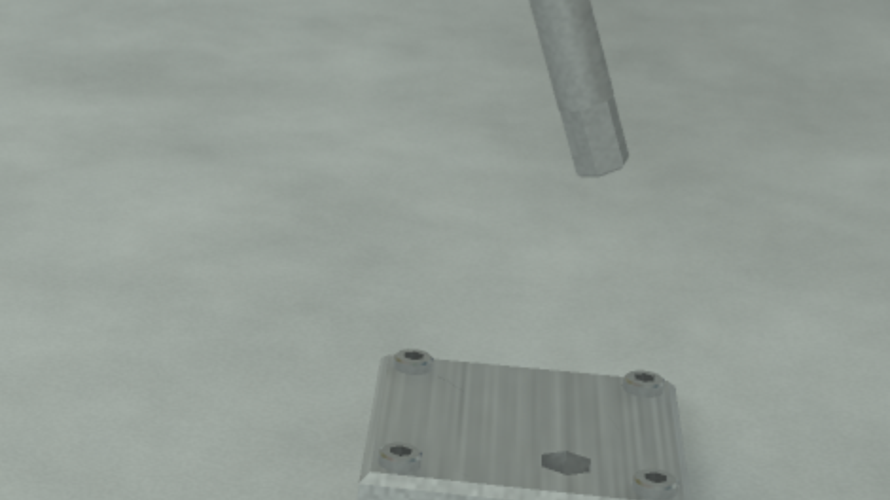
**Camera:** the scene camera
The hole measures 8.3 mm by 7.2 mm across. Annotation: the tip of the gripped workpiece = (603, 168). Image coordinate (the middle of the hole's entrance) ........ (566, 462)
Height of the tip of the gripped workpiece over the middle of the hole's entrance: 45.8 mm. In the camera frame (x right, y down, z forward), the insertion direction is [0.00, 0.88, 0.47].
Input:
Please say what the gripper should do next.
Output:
Swing the gripped workpiece's top 21.4° right, pivoting on its tip. Roll it 13.2° counterclockwise, as seen from its top. Shift the gripped workpiece 1 mm right. Then push it straight in.
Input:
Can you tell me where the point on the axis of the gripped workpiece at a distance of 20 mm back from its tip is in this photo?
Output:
(567, 31)
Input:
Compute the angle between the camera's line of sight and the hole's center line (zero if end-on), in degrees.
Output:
64.0°
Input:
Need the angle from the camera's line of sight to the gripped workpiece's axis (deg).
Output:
72.0°
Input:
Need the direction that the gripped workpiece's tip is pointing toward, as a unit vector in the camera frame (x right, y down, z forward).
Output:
[0.35, 0.86, 0.36]
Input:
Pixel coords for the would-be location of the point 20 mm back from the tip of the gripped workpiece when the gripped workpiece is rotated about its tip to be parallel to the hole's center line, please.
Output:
(625, 24)
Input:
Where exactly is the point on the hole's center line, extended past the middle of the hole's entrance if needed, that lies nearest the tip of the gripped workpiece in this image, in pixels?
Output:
(611, 168)
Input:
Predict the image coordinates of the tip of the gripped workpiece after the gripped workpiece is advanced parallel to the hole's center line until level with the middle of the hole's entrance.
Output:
(559, 462)
